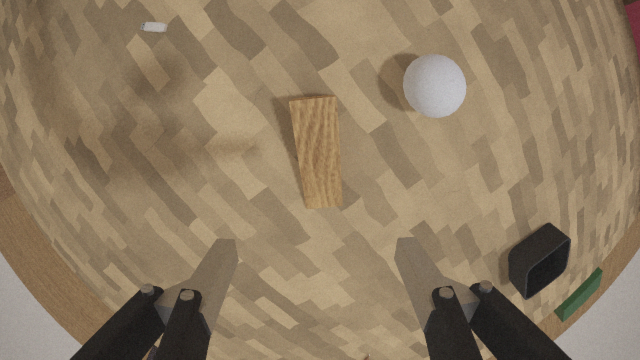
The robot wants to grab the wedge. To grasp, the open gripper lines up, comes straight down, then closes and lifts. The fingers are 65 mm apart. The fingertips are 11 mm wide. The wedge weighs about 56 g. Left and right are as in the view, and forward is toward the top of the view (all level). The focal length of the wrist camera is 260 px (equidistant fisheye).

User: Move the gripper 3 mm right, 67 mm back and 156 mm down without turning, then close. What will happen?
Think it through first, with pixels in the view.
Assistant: Open fingertips: [288, 214] and [349, 213]
Their height above the table: 11 mm
Way in: clear.
Between the pads: nothing. They close 7 mm short of it.
Answer: The fingers miss it, and close on air.
